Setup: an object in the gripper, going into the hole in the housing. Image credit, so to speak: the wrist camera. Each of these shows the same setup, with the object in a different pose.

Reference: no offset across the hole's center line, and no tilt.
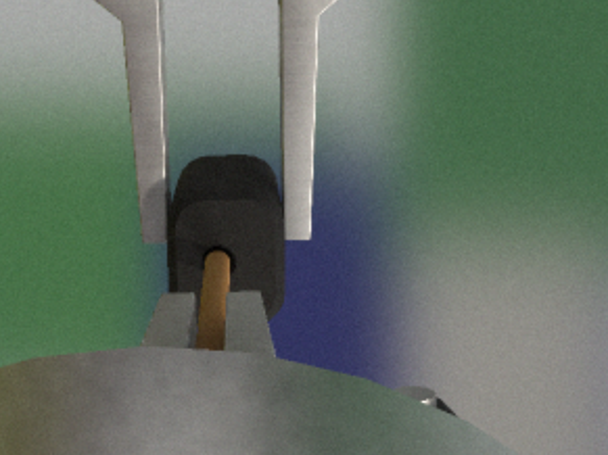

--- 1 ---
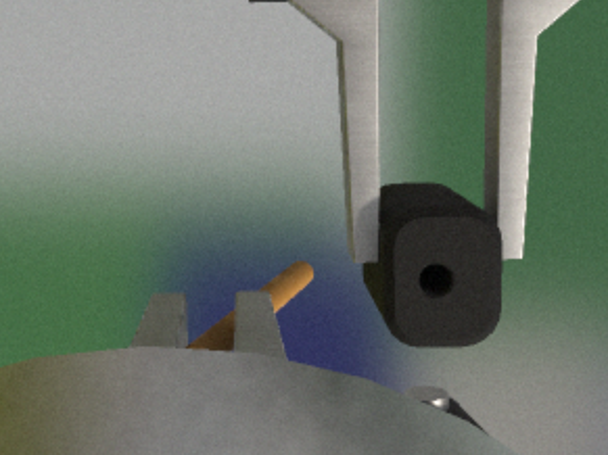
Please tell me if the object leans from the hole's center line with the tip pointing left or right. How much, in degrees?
right, 18°
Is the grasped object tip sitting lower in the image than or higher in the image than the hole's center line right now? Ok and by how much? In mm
higher, 1.7 mm
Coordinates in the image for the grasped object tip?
x=301, y=272

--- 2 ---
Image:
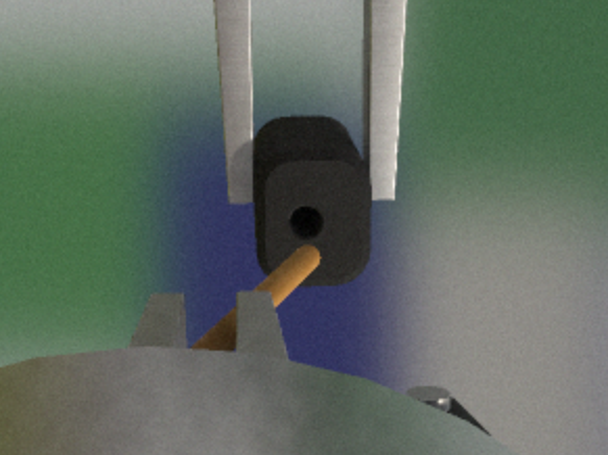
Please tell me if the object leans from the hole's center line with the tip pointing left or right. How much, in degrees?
right, 19°
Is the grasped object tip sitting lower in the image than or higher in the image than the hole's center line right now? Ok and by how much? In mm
lower, 4.2 mm
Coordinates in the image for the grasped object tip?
x=308, y=256

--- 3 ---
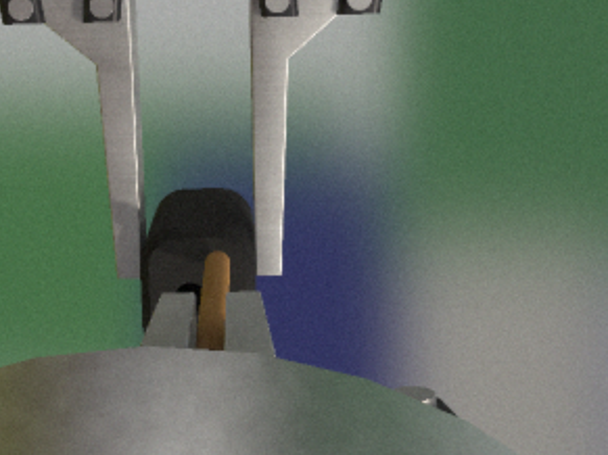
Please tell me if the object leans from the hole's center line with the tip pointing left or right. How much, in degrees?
0°
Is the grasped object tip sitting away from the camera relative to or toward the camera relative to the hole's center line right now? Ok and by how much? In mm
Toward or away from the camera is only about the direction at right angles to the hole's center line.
toward, 8.6 mm
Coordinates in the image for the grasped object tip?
x=217, y=262
